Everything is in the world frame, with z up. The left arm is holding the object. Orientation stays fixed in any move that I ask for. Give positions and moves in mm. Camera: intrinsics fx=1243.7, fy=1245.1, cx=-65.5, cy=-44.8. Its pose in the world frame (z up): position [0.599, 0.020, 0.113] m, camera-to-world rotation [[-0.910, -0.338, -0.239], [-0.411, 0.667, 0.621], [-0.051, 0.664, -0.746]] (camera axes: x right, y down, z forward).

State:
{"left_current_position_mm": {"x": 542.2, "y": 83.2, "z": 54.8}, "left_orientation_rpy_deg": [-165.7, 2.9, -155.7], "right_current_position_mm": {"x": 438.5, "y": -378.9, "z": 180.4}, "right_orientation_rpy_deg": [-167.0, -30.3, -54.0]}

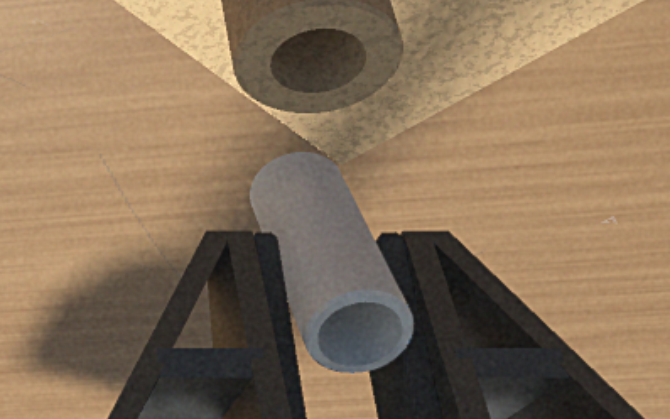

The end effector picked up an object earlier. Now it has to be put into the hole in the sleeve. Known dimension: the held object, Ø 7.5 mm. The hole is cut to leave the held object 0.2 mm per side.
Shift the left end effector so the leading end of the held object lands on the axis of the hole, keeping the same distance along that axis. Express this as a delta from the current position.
{"x": -1.2, "y": -4.6, "z": 0.0}
